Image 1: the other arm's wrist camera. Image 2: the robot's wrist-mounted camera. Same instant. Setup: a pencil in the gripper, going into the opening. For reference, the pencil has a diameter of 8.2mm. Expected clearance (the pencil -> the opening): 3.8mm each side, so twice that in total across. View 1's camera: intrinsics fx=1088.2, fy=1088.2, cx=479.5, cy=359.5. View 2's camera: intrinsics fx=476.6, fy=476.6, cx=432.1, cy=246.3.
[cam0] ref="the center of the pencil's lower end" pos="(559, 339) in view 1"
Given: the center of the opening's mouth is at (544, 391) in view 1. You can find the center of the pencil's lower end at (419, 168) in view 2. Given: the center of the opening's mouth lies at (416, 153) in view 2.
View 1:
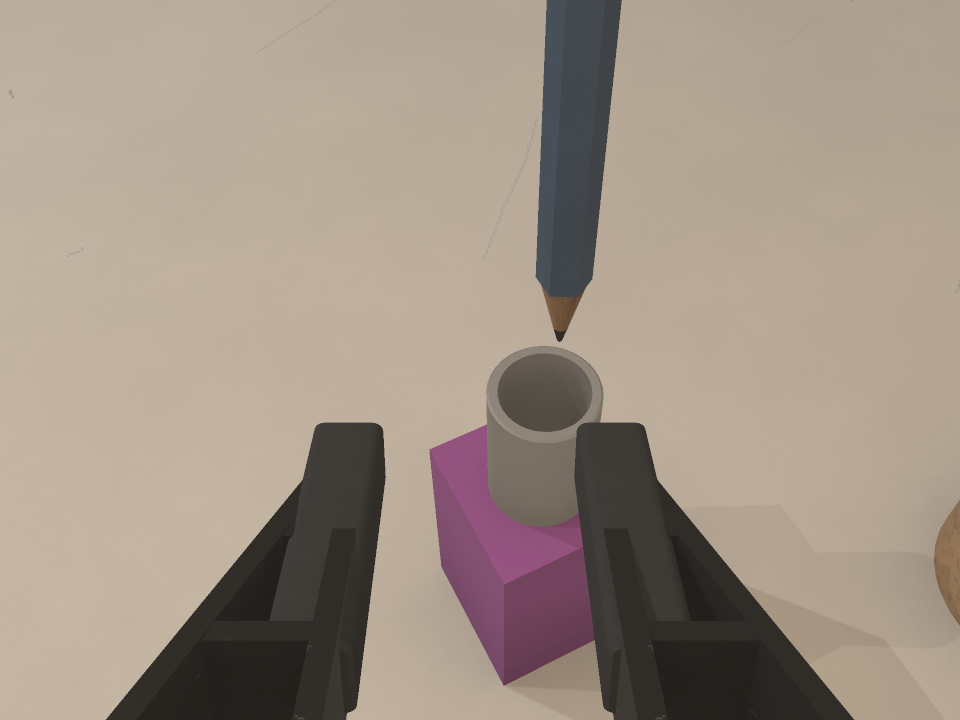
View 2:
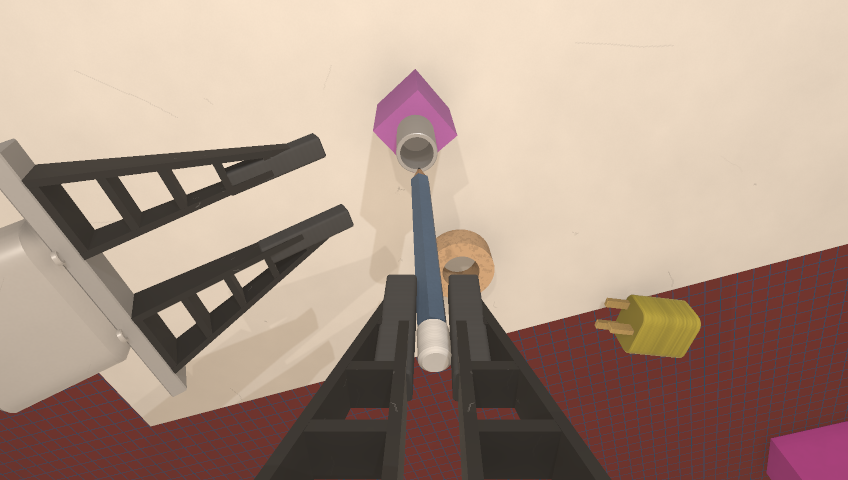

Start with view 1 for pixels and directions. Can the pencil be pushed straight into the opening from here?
Yes. It's lined up and straight, so slide it straight in.
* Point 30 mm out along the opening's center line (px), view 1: (551, 273)
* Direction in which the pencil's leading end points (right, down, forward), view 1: [0.02, 0.59, 0.81]
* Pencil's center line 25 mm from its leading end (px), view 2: (421, 192)
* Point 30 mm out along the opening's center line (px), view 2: (418, 179)
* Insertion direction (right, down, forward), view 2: [-0.05, -0.52, 0.85]
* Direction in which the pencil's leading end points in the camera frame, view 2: [-0.06, -0.52, 0.85]
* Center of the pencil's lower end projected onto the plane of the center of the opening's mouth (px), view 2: (418, 156)
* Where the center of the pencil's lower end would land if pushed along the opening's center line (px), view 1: (555, 390)
